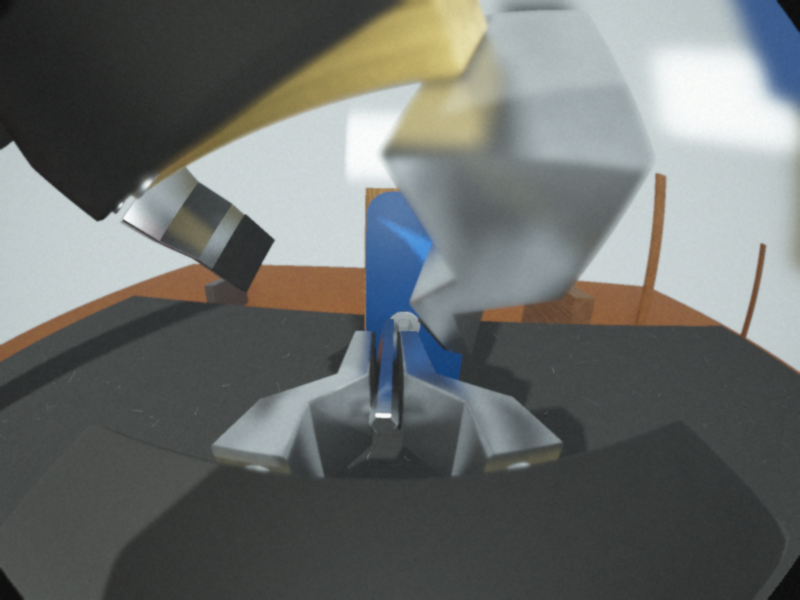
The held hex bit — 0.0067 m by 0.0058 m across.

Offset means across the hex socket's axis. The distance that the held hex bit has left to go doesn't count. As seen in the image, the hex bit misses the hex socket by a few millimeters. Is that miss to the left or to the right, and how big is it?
To the left, 5.6 mm

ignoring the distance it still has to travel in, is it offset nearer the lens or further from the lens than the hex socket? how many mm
nearer the lens, 1.7 mm
